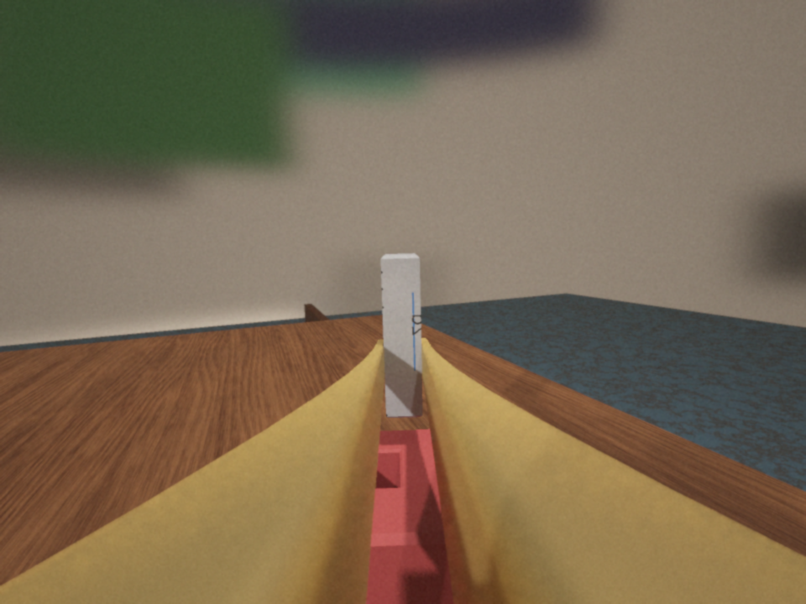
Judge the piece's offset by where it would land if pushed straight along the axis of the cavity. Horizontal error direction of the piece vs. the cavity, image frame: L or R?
R
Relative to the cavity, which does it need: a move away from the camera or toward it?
toward
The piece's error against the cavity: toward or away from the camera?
Away
